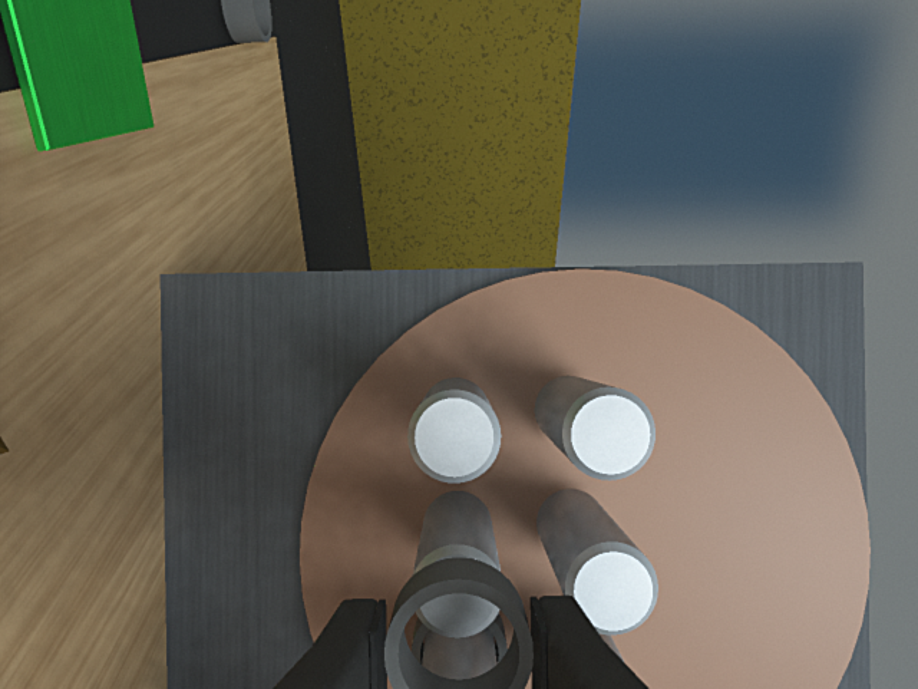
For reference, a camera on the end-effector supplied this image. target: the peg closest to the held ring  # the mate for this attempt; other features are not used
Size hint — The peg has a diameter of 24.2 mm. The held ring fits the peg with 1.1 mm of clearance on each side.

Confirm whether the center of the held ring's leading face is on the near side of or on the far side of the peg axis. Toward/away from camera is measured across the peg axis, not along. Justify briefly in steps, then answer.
Leading end at x=458, y=624, peg at x=456, y=594
Gap along the axis ≈ 10.3 mm
Pushed straight on, it lands at x=458, y=607
Its miss has a component of 13.0 px to the far side
Scale that way ≈ 3.92 px/mm
Offset = 13.0 / 3.92 = 3.3 mm
So: Far side
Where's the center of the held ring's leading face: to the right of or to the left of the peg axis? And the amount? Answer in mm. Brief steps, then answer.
Leading end at x=458, y=624, peg at x=456, y=594
Gap along the axis ≈ 10.3 mm
Pushed straight on, it lands at x=458, y=607
Its miss has a component of 2.0 px right
Scale that way ≈ 3.91 px/mm
Offset = 2.0 / 3.91 = 0.5 mm
So: 0.5 mm right
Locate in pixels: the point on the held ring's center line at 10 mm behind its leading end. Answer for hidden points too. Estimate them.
x=458, y=644
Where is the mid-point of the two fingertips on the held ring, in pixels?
x=458, y=648
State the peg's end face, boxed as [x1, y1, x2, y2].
[417, 554, 496, 633]
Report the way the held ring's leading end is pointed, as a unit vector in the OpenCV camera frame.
[0.00, 0.00, 1.00]
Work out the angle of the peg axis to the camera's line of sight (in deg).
21
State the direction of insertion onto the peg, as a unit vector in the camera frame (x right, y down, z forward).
[0.00, 0.00, 1.00]
